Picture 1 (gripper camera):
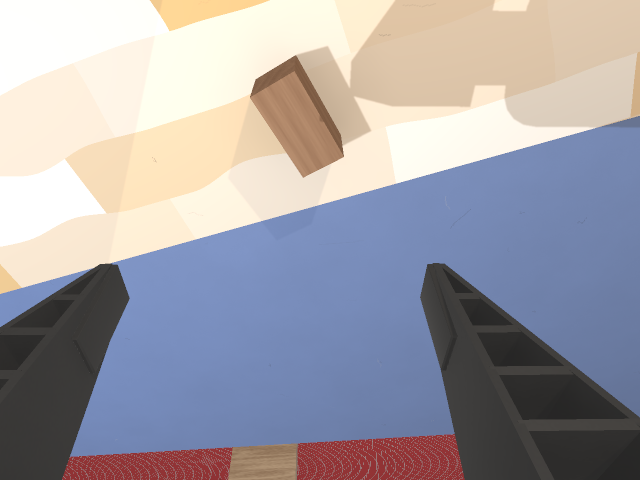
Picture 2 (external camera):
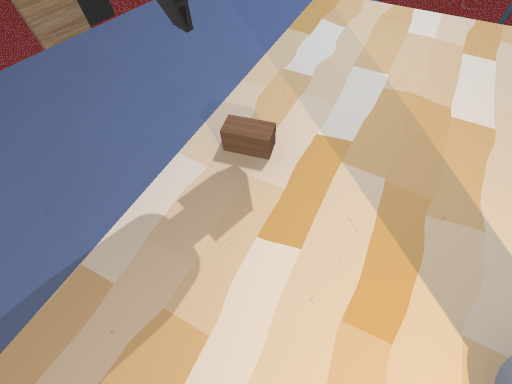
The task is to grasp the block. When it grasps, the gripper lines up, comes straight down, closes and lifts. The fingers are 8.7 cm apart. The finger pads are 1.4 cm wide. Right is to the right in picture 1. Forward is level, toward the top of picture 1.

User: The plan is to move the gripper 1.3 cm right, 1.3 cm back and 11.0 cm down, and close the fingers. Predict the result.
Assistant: It's held firmly, and lifts cleanly.

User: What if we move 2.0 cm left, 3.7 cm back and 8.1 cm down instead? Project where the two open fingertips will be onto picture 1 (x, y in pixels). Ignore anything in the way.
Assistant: (159, 224) and (336, 225)

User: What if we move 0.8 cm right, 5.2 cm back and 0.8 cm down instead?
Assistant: (191, 368) and (420, 366)

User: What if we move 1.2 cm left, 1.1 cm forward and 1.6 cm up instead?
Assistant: (39, 294) and (395, 293)

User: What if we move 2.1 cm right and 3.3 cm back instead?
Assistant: (215, 353) and (471, 351)

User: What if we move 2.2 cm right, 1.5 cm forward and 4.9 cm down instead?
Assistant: (221, 157) and (461, 158)

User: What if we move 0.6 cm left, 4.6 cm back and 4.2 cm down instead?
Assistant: (172, 292) and (373, 291)

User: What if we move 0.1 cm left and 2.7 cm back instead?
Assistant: (143, 342) and (407, 341)
